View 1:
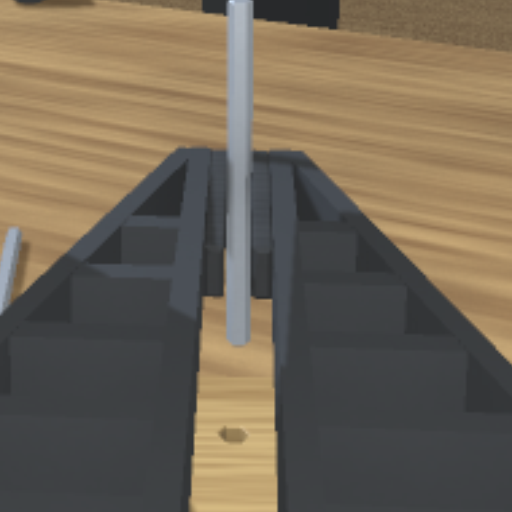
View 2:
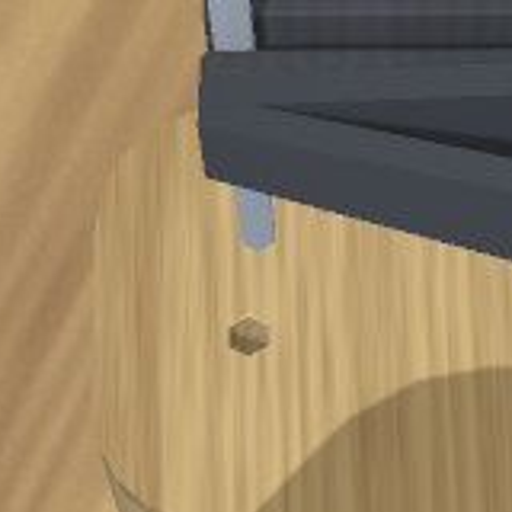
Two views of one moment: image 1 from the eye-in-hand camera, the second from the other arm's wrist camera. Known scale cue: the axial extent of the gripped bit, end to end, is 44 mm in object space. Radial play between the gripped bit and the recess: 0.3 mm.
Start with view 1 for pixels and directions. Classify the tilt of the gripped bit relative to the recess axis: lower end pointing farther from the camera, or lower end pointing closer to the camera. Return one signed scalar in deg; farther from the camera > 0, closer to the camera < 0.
0

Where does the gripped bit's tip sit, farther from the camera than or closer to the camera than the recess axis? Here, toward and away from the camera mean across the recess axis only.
closer

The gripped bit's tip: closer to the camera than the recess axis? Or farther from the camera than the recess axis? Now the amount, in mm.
closer, 1.9 mm
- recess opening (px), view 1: (234, 433)
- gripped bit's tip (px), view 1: (238, 341)
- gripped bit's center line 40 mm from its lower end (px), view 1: (240, 35)
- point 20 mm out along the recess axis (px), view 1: (236, 290)
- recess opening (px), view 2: (248, 334)
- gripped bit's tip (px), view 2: (258, 236)
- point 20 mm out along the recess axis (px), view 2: (228, 196)
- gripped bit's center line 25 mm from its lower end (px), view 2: (232, 29)
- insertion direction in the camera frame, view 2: [0.04, 0.34, 0.94]
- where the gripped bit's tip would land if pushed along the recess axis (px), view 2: (270, 330)
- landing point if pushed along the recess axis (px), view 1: (236, 442)
